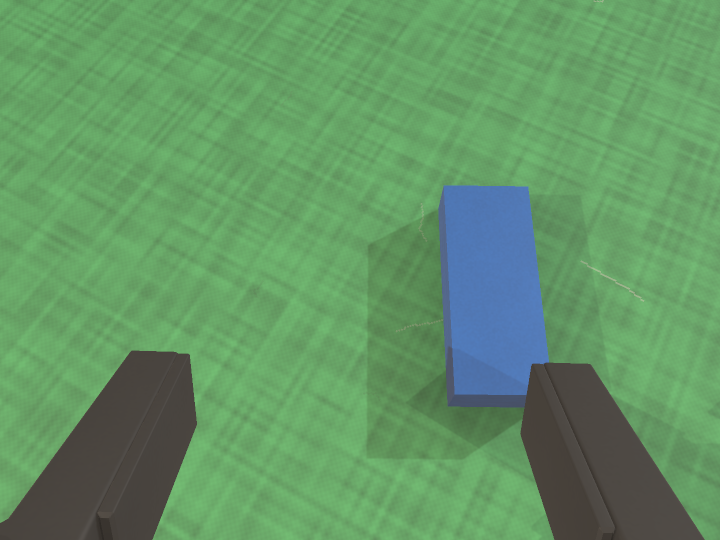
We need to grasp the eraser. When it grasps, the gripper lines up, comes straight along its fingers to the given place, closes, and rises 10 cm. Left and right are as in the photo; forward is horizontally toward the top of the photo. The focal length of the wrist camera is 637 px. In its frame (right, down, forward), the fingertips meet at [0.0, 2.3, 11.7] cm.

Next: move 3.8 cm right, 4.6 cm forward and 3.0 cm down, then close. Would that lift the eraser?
Yes
